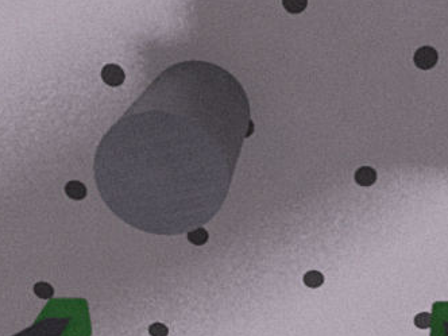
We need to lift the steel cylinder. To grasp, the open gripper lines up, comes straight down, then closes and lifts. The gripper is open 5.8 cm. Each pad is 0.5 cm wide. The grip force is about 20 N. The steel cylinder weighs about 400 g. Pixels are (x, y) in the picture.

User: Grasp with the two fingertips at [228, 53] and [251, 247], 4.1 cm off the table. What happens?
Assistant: It slips out as the fingers close.
